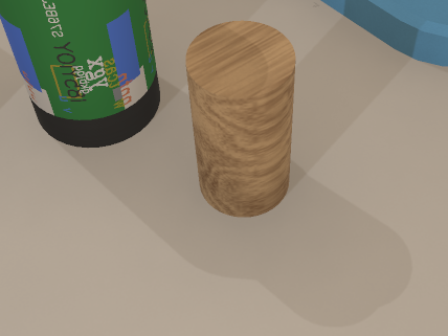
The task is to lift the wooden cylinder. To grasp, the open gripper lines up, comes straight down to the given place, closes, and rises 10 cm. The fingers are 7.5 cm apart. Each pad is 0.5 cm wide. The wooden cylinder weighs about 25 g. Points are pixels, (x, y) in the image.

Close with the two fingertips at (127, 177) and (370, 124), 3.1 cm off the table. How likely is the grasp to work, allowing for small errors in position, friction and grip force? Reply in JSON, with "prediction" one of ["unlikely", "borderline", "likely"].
{"prediction": "borderline"}
